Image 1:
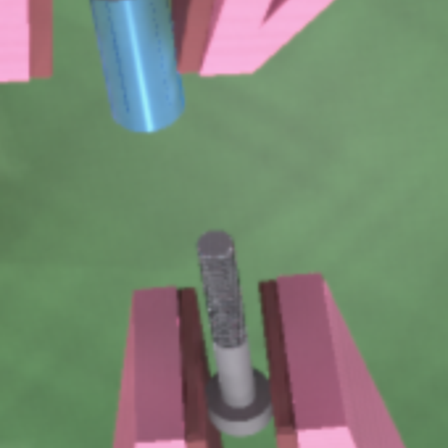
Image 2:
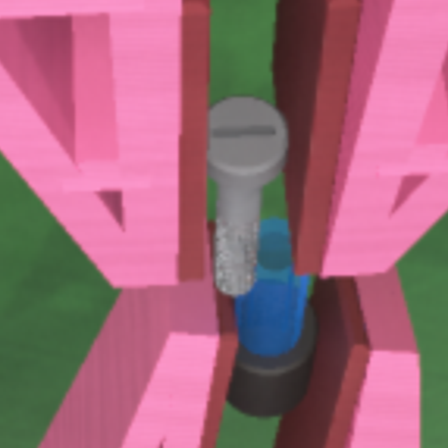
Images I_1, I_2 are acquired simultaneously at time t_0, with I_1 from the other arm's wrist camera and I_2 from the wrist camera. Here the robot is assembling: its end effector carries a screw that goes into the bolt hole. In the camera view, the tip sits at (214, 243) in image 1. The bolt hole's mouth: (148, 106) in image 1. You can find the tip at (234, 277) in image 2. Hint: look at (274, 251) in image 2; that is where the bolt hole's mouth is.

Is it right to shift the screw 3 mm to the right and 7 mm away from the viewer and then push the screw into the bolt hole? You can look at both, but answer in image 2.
Yes. It's already straight, so go ahead.
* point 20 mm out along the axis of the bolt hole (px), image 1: (179, 281)
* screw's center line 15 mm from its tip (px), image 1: (234, 369)
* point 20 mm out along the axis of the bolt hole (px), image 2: (288, 117)
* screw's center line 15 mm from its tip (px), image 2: (240, 173)
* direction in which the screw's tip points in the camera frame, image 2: [0.01, 0.58, 0.81]
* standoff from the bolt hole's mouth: 9 mm
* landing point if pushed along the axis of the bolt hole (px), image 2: (231, 330)
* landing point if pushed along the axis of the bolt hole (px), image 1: (201, 157)
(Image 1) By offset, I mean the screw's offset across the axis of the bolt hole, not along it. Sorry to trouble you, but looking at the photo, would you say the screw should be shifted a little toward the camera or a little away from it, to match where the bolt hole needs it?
away
